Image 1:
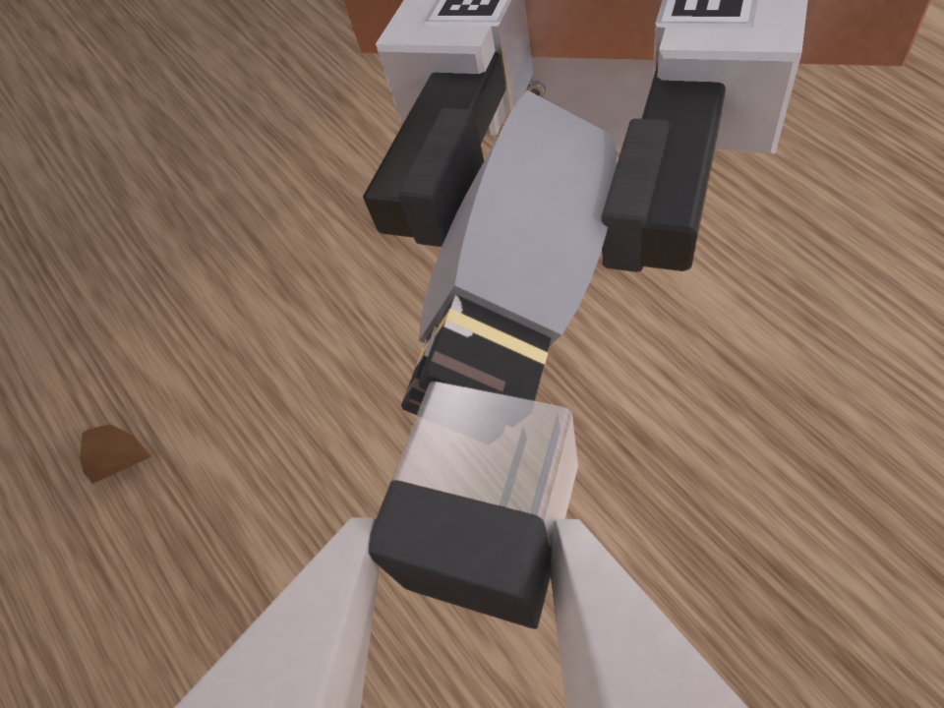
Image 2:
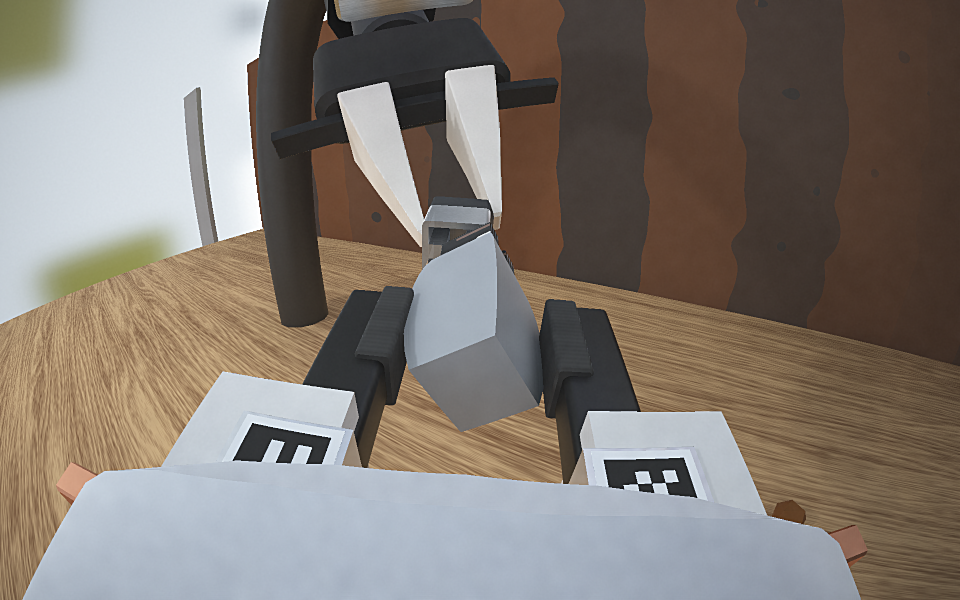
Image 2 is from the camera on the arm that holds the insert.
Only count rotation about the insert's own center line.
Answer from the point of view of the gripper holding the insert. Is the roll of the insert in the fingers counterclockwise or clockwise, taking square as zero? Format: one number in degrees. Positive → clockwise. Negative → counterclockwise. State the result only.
-31.2

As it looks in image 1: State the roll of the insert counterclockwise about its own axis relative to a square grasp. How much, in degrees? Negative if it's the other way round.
-31.2

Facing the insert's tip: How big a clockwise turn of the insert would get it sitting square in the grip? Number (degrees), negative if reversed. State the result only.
-31.2

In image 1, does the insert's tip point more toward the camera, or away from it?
toward

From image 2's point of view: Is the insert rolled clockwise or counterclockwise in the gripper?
counterclockwise
